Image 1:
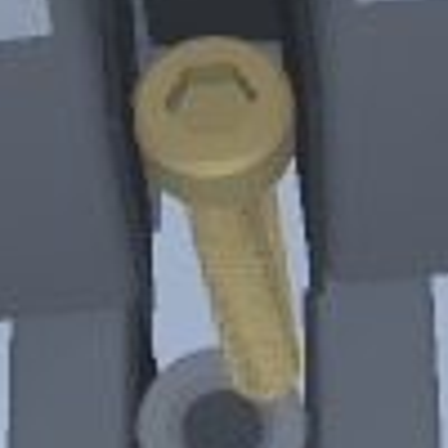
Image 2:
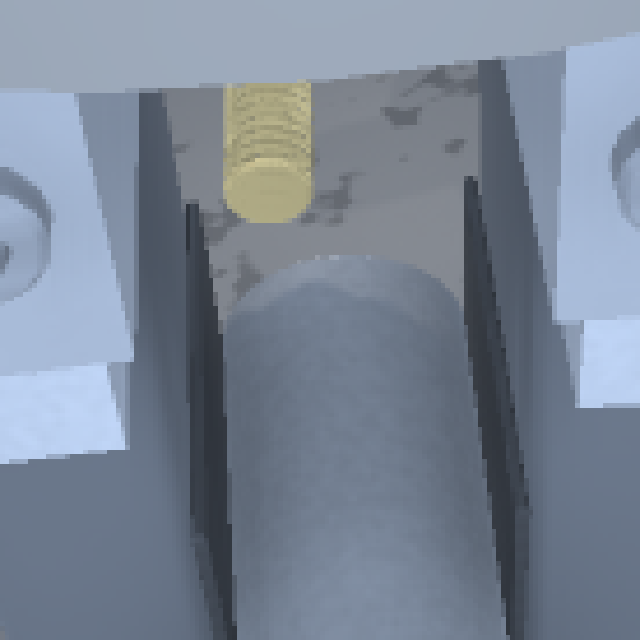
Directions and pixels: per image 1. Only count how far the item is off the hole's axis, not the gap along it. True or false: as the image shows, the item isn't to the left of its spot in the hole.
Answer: True

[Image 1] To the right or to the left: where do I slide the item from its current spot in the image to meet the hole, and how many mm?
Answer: To the left, 4.1 mm

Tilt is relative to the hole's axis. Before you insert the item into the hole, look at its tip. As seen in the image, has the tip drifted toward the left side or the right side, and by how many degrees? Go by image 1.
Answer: The right side, 2.4 degrees

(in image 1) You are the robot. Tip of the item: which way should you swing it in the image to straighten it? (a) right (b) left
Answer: b

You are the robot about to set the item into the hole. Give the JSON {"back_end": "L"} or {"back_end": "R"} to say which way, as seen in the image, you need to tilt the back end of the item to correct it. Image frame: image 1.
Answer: {"back_end": "R"}
